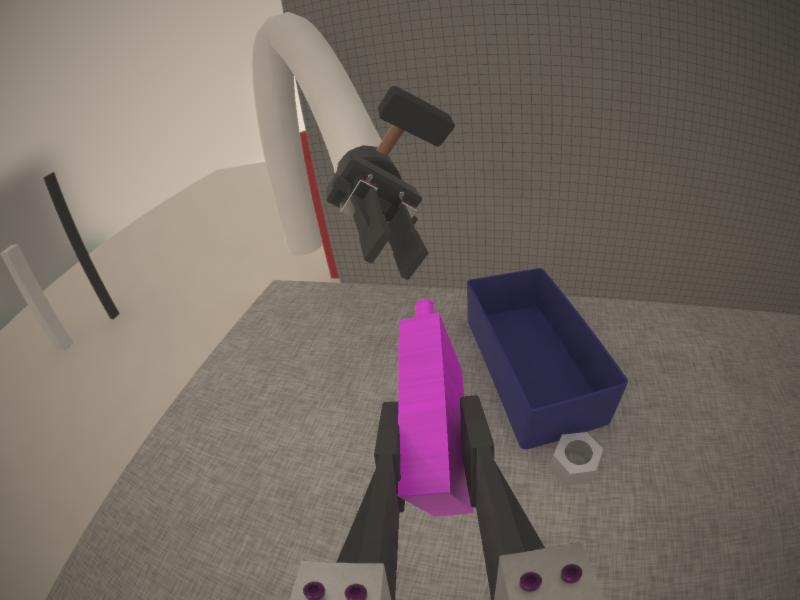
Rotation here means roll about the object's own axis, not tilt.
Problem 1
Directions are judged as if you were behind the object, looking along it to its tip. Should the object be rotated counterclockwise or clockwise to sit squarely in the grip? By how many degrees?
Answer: 13° clockwise
